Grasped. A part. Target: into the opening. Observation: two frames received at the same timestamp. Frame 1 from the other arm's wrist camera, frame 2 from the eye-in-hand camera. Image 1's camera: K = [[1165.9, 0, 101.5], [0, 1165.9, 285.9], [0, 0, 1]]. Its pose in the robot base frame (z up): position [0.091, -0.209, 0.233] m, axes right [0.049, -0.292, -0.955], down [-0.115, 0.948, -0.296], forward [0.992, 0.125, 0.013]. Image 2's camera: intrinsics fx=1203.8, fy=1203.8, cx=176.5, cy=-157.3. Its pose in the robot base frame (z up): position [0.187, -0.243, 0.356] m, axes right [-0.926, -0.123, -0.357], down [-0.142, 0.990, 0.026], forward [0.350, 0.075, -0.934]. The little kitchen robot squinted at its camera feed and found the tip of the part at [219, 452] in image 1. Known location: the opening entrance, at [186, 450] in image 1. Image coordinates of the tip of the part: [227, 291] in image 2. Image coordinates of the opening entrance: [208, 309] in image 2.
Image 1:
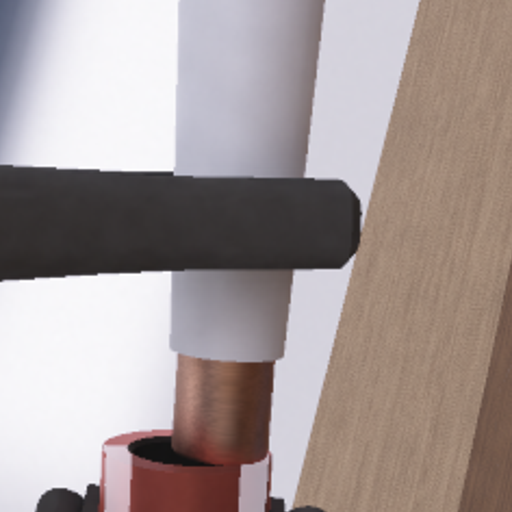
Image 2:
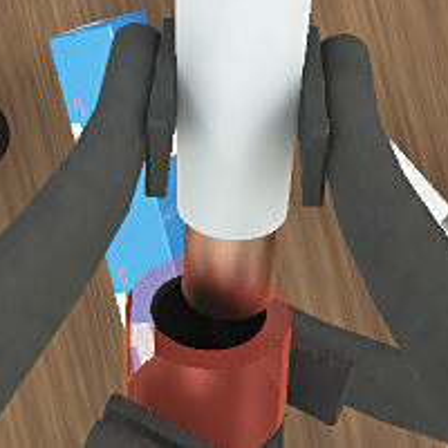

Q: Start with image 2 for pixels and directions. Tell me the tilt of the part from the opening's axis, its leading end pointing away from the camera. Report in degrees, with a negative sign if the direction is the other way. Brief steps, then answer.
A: Leading end at [227, 291]
30 mm back along its center line: [239, 72]
If it were straight, that would be at [238, 74]
The difference has a component of 2.2 px away from the camera
At about 4.22 px/mm, that's 2.2 / 4.22 = 0.5 mm
Its rear end leans asin(0.5 / 30) = 1° that way, so its leading end points toward the camera
So: -1
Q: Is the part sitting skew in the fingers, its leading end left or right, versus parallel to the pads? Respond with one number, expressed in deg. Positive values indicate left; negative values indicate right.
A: 0
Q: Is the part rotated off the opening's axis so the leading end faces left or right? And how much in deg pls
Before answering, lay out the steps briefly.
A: Leading end at [227, 291]
30 mm back along its center line: [239, 72]
If it were straight, that would be at [238, 74]
The difference has a component of 0.8 px right
At about 8.64 px/mm, that's 0.8 / 8.64 = 0.1 mm
Its rear end leans asin(0.1 / 30) = 0° that way
So: 0 degrees
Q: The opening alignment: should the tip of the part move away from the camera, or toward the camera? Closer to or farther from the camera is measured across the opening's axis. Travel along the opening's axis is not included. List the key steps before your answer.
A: Image 2: leading end at [227, 291], opening at [208, 309]
Image 1: leading end at [219, 452], opening at [186, 450]
Let g be the gap along the axis, d the offset away from image 2's camera, and s the offset to the right in image 2
s ≈ 2.2 mm
In image 2 it looks 2.2 mm out along the axis: 0.78 g + 0.63 d - 0.01 s = 2.2
In image 1 it looks 3.8 mm across the axis (right is positive): 0.94 d + 0.35 s = 3.8
Solving: g = 0.2 mm, d = 3.2 mm
So: Toward
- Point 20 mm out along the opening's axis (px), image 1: [195, 282]
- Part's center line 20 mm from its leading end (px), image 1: [231, 283]
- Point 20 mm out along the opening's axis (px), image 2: [214, 165]
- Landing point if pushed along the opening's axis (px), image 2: [227, 292]
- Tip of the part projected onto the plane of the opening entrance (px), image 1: [219, 454]
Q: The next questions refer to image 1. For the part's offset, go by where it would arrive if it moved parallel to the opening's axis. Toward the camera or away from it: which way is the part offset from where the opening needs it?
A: Toward
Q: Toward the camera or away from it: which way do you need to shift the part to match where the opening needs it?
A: Away
